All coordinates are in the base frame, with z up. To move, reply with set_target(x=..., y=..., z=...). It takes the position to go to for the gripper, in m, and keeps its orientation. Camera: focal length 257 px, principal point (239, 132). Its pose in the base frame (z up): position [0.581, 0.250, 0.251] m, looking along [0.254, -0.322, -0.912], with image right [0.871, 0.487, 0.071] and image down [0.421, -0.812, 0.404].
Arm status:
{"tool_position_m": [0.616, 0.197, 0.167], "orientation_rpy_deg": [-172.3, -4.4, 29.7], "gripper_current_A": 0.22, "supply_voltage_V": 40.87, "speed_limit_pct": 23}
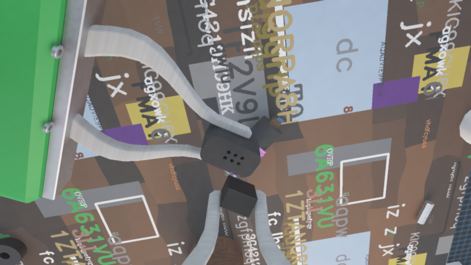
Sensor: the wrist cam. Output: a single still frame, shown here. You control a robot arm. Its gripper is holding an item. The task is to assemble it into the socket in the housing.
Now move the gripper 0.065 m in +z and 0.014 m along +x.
set_target(x=0.630, y=0.197, z=0.232)
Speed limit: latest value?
23%
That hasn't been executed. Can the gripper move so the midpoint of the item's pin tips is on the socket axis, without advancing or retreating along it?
set_target(x=0.612, y=0.202, z=0.168)
